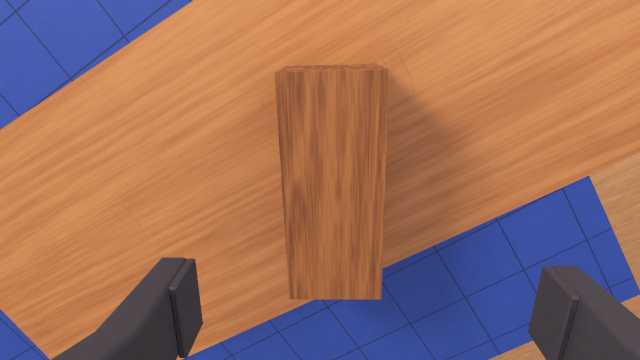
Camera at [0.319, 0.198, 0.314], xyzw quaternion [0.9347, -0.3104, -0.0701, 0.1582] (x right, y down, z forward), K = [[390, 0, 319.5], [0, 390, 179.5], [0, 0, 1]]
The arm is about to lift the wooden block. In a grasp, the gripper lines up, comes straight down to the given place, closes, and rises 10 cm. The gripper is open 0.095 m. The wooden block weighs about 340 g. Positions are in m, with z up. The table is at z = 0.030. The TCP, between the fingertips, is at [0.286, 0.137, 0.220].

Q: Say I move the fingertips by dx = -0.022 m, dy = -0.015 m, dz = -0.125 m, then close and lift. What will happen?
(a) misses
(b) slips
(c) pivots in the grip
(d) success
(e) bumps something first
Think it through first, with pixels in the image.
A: Open fingertips: [255, 201] and [411, 204]
Their height above the table: 0.065 m
Way in: clear.
Between the pads: nothing. They close 0.007 m short of it.
Answer: a

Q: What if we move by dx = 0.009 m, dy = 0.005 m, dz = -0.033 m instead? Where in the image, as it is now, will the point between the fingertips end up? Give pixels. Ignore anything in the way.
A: [369, 215]

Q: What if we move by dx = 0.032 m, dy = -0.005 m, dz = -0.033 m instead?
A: [441, 203]
